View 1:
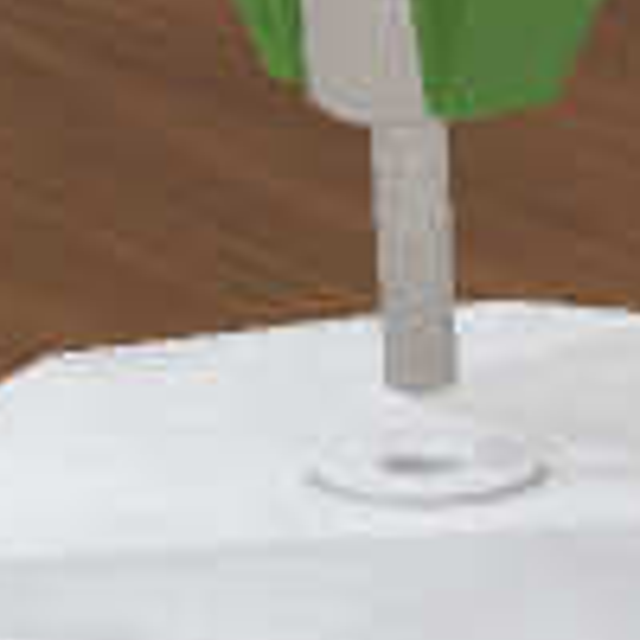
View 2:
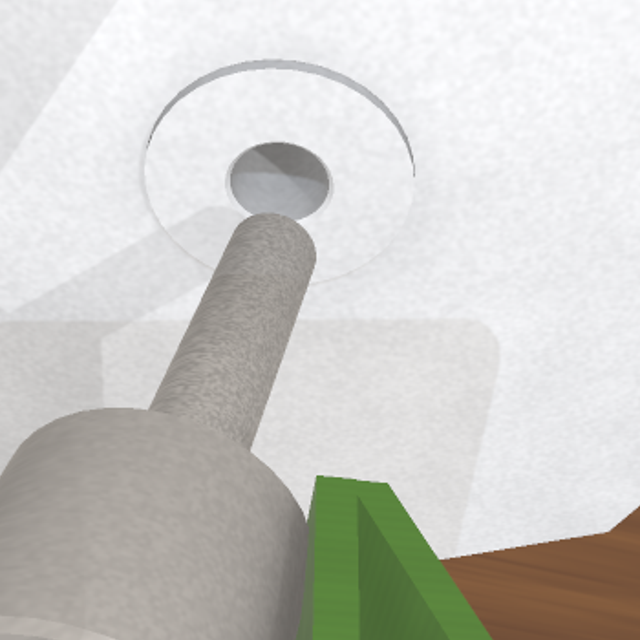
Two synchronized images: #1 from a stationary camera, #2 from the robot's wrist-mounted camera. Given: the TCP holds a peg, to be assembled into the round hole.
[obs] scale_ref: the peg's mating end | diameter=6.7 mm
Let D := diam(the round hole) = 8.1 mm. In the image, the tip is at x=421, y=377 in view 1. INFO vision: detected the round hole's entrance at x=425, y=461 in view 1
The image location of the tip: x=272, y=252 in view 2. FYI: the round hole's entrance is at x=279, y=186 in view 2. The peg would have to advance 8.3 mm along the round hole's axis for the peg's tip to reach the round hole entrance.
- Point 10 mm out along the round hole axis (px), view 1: x=423, y=359
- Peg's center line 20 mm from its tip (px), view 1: x=411, y=188
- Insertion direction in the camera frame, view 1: [0.06, 0.96, 0.29]
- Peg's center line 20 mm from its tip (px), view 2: x=207, y=411
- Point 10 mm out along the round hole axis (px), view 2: x=272, y=270
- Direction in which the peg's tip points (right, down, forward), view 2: [0.18, -0.61, 0.77]
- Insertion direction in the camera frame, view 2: [0.03, -0.77, 0.64]
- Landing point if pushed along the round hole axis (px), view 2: x=278, y=183
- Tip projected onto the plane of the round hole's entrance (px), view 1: x=422, y=462
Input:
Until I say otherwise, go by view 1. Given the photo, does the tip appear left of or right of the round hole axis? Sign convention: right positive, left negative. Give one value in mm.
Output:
-0.2
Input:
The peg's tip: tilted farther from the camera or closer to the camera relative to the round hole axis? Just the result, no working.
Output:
Farther
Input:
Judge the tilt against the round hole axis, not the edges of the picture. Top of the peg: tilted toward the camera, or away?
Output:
Toward
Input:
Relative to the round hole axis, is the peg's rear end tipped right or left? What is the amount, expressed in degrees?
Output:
2° left
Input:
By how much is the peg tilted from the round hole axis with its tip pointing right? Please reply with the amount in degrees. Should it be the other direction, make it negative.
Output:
2
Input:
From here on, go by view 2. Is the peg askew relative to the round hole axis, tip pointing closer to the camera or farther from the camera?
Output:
Farther
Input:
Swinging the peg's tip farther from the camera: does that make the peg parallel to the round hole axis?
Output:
No
